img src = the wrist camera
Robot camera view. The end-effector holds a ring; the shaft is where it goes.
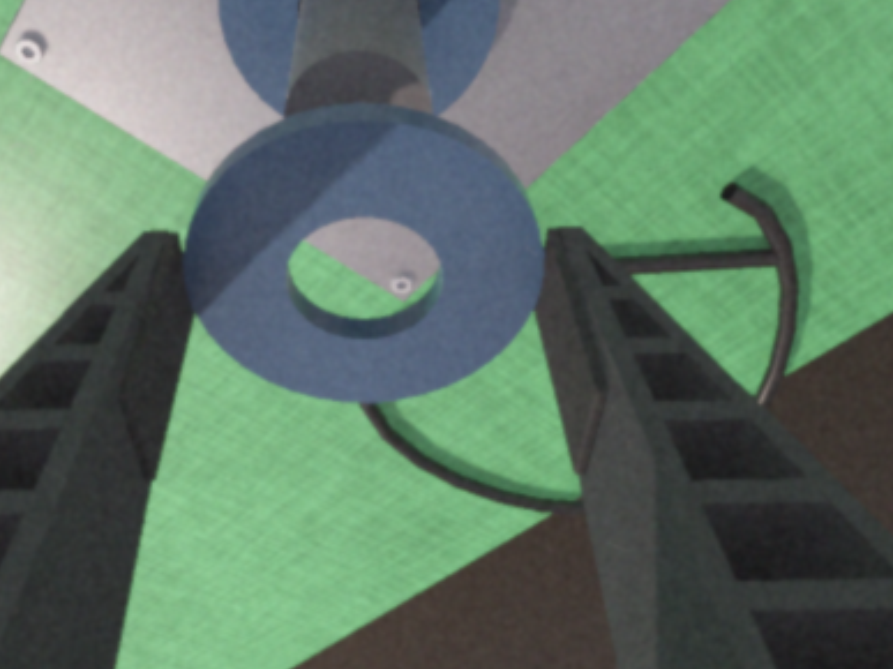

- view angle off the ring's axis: 38°
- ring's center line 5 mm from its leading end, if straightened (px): (364,281)
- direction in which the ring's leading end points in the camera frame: [-0.02, -0.66, 0.75]
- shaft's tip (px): (358,122)

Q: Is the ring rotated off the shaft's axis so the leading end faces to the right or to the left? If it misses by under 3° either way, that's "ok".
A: ok

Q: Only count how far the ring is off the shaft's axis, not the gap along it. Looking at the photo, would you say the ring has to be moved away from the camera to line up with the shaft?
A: No

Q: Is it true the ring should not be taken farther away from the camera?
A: Yes
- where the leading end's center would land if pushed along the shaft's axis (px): (364,218)
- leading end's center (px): (364,261)
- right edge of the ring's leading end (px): (536,261)
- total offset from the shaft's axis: 18.2 mm
